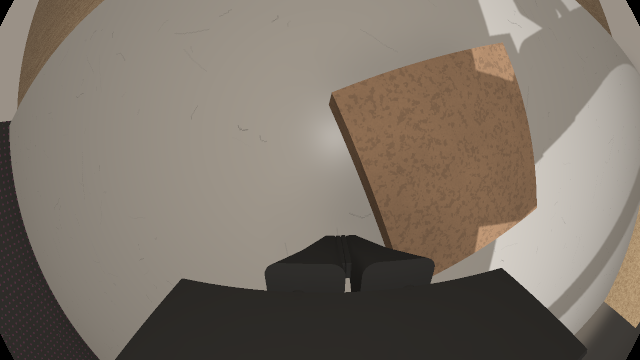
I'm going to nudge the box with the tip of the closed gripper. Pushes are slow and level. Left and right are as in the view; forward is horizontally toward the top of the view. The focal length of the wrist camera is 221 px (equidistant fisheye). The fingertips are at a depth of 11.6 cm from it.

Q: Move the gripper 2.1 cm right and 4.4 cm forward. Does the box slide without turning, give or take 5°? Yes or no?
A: No

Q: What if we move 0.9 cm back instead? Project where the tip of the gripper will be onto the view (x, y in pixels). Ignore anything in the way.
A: [339, 255]
